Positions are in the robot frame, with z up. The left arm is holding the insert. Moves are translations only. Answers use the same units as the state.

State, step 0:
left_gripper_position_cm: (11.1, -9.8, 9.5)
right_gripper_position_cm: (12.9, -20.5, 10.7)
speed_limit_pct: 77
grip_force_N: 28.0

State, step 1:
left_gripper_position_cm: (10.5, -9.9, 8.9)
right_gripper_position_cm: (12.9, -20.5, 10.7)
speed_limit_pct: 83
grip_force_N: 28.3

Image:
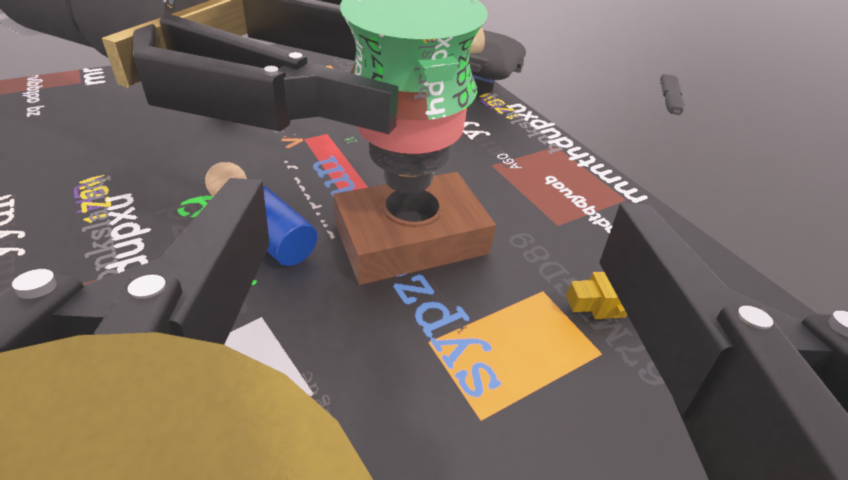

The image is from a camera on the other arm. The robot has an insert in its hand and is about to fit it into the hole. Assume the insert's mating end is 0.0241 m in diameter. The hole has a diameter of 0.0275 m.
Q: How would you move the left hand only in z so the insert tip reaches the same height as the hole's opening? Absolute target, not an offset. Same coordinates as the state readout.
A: (10.5, -9.9, 7.4)
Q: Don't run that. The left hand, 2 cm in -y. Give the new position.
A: (10.5, -11.9, 8.9)
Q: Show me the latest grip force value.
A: 28.3 N
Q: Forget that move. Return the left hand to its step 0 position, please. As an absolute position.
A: (11.1, -9.8, 9.5)
